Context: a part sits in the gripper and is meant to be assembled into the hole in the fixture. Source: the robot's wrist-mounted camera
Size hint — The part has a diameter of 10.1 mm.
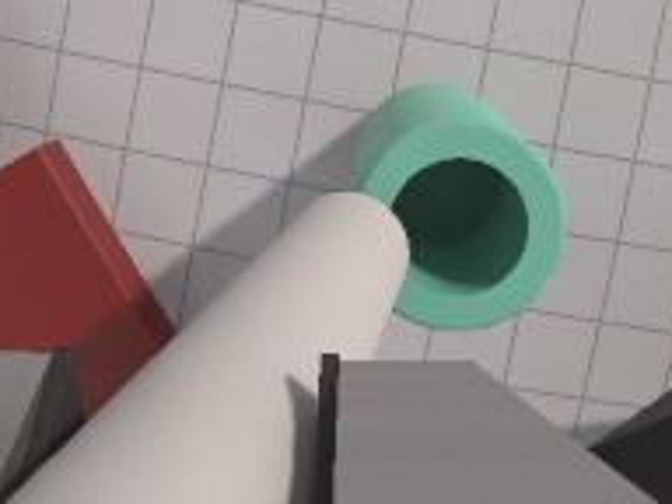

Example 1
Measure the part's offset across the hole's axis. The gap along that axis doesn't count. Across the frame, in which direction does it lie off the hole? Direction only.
left

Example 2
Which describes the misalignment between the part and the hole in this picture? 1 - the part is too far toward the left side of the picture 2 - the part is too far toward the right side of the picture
1

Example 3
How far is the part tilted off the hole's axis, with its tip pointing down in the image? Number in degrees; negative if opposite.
0

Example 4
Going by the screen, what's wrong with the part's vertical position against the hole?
It's low

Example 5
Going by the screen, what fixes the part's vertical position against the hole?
Bring it higher

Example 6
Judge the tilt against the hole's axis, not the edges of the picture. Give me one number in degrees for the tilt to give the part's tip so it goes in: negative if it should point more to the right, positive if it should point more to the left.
+6°

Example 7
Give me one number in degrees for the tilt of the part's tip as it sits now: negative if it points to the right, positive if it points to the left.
-6°
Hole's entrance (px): (458, 227)
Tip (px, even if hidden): (347, 251)
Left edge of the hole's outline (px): (388, 228)
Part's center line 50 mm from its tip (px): (208, 461)
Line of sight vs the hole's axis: 11°
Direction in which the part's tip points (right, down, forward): [0.11, 0.01, 0.99]

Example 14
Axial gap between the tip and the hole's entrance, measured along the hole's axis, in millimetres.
Can't tell exactly from nearly end-on: probably 0 to 12 mm. A look from the side would help.
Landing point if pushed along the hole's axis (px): (348, 246)
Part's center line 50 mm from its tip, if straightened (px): (328, 465)
